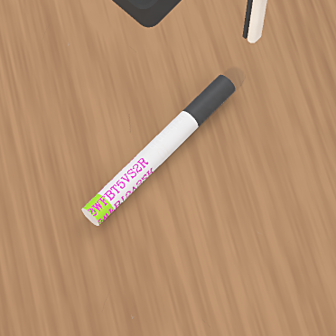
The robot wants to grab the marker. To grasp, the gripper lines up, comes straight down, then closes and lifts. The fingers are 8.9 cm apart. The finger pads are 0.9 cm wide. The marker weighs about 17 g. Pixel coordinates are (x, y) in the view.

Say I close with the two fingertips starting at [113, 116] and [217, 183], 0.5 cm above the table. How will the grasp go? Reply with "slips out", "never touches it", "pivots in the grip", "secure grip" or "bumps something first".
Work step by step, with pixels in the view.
Way in: clear.
The fingers overlap it by 1.1 cm from their tips.
Width at the pads: 1.6 cm
Once gripped, the pads press on it about 5° from head-on.
Weight: about 17 g
Center of mass: [161, 147], 0.1 cm horizontally from the middle of where it's gripped
The pads can hold that.
Answer: secure grip
